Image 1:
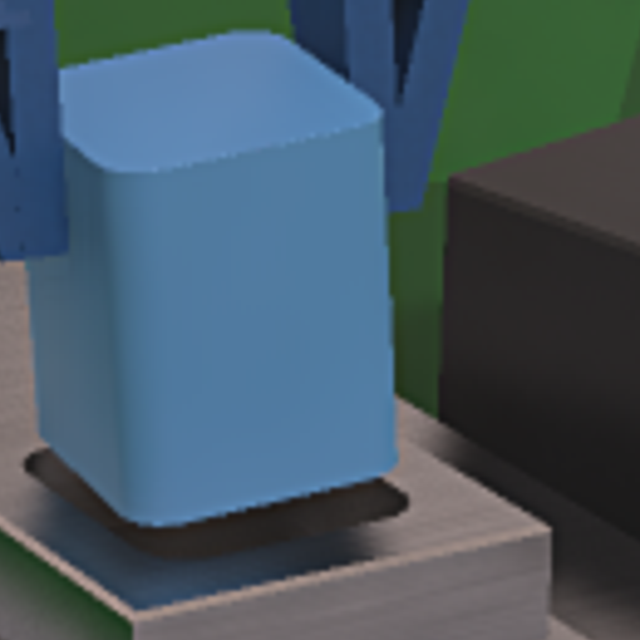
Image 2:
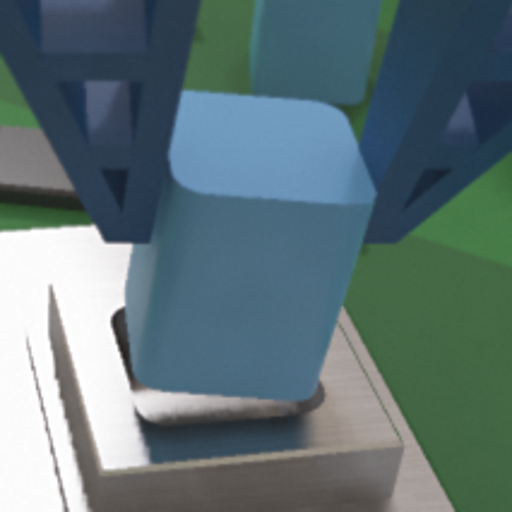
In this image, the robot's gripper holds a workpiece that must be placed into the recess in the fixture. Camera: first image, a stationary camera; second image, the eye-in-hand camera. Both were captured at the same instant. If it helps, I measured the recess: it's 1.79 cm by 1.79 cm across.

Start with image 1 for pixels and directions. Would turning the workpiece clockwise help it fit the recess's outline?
No.

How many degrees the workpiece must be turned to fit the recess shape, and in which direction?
8° counterclockwise

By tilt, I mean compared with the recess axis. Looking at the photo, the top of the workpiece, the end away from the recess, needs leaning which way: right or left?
right

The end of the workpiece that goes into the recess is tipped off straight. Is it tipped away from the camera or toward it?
away

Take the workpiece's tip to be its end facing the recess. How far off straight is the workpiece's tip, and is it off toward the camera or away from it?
3°, away from the camera

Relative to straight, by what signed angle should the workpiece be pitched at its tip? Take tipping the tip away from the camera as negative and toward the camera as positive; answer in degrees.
+3°
